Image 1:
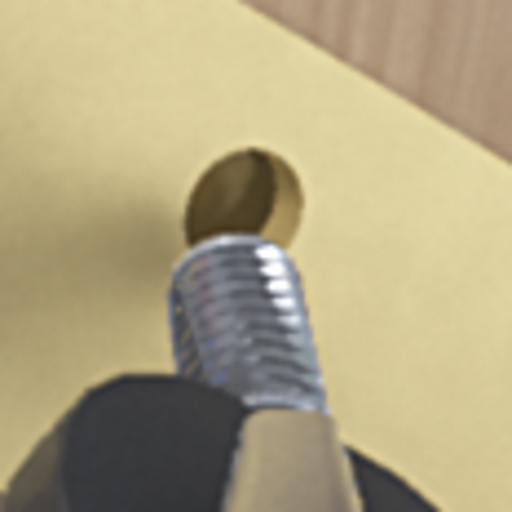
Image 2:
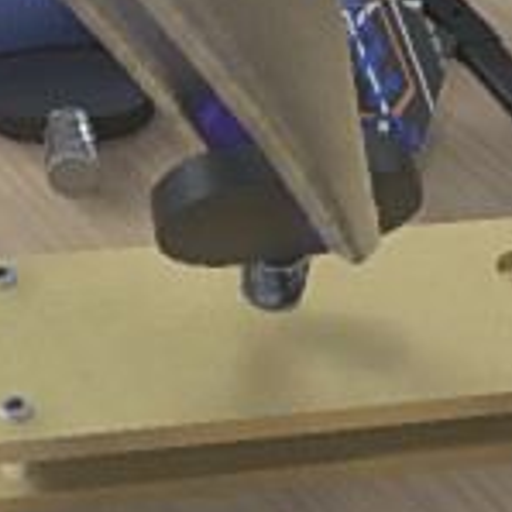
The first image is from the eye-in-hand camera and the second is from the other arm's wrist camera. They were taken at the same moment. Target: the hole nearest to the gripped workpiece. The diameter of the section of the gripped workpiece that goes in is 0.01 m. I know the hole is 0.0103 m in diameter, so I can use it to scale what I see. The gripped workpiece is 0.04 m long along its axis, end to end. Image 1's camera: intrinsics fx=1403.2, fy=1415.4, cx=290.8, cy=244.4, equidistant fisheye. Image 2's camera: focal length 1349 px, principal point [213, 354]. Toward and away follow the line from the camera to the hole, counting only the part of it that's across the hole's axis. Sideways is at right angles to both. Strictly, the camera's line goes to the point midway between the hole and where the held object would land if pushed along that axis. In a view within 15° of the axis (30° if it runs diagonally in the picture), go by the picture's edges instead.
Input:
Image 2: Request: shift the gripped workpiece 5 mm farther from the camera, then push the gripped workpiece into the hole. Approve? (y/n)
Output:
No. Swing the gripped workpiece's back end 28° farther from the camera, pivoting on its tip. Then make that move, and slide it straight in.
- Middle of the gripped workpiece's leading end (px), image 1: [232, 284]
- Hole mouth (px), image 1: [245, 213]
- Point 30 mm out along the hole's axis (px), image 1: [478, 363]
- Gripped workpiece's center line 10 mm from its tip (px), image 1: [249, 383]
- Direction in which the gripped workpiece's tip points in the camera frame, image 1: [-0.14, -0.64, 0.75]
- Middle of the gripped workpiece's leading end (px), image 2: [272, 283]
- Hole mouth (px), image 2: [273, 290]
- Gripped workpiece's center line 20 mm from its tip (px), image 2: [281, 226]
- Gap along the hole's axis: 5 mm
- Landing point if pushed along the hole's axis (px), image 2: [269, 310]
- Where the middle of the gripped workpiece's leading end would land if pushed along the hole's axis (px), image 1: [200, 259]

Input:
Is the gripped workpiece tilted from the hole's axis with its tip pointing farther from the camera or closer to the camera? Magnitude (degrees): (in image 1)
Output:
2° farther
